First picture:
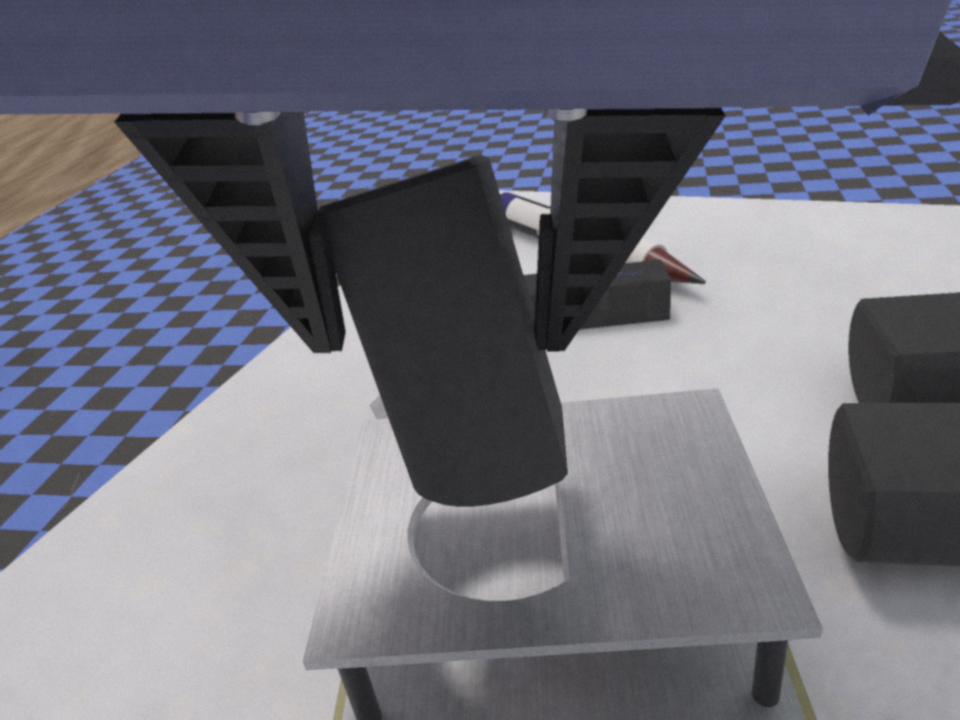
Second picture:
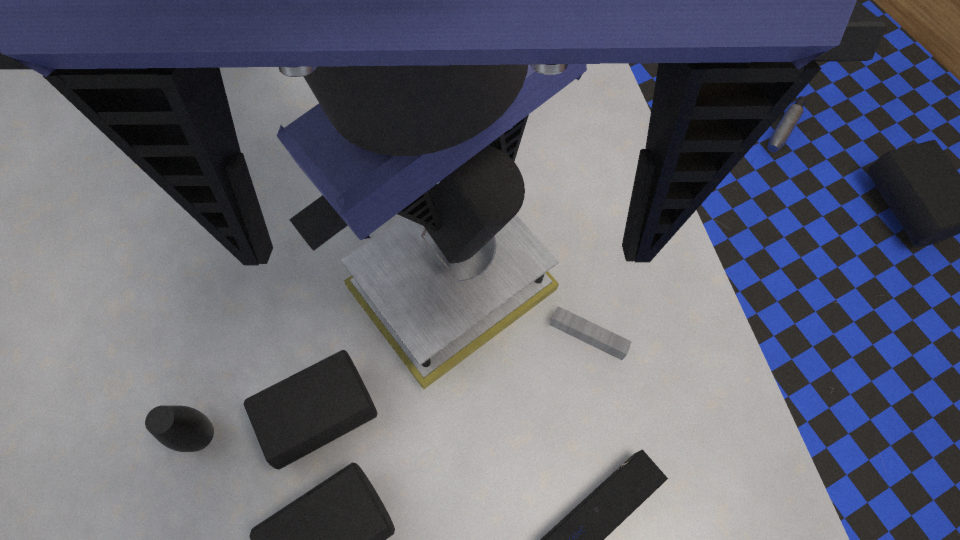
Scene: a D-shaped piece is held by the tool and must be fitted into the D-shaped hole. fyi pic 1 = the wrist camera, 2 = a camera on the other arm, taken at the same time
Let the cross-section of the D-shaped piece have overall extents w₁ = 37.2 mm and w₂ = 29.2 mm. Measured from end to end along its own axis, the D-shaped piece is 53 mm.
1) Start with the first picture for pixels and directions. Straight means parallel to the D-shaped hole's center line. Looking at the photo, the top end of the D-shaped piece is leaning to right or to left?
left
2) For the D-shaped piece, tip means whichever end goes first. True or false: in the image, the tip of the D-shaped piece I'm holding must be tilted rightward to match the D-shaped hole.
False
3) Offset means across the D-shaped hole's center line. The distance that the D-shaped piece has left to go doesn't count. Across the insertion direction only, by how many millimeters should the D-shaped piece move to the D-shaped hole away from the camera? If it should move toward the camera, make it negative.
+3.4 mm
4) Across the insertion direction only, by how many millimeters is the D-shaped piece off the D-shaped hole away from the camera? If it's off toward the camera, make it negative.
-3.4 mm
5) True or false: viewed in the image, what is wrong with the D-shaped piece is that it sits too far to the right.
True
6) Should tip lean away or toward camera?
away
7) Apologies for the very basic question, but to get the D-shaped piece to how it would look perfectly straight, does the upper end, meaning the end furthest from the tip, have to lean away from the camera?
No
